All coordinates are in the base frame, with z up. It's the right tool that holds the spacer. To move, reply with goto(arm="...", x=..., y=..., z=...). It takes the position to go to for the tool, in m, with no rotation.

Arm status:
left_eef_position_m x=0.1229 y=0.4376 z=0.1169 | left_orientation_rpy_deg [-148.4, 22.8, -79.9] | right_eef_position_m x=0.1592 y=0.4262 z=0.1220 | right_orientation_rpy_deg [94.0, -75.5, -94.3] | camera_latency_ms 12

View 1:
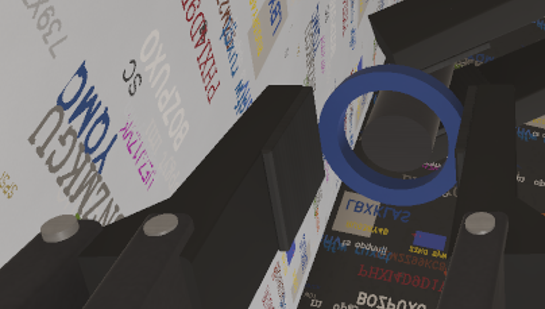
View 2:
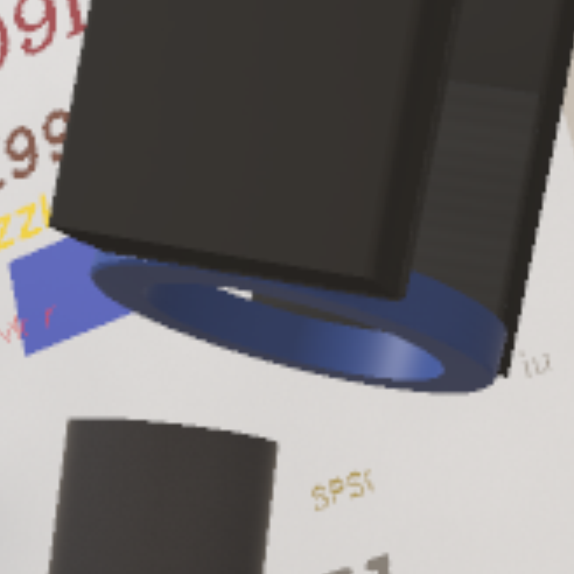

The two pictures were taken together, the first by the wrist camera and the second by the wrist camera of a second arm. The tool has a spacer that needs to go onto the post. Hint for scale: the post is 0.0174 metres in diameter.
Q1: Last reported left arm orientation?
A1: [-148.4, 22.8, -79.9]
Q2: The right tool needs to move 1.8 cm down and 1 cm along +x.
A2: goto(arm="right", x=0.1692, y=0.4262, z=0.1040)
